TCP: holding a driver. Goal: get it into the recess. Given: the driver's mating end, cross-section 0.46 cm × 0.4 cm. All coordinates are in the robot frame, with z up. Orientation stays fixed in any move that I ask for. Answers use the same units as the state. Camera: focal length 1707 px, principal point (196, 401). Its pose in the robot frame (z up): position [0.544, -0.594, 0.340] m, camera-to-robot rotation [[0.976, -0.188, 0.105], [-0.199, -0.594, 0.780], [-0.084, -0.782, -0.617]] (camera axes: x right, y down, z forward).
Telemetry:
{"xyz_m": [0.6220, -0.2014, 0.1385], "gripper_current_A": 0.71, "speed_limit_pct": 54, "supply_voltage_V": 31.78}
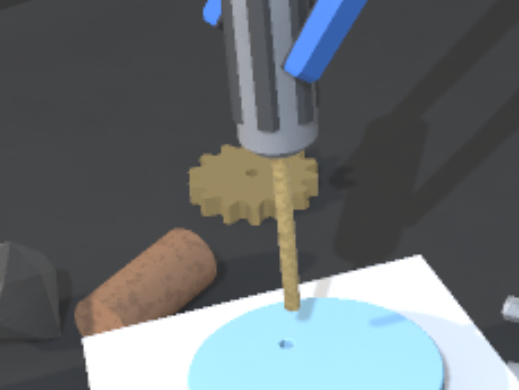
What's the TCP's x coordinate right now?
0.6220 m

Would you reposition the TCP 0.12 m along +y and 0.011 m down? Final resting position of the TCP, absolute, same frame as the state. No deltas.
[0.6220, -0.0814, 0.1275]
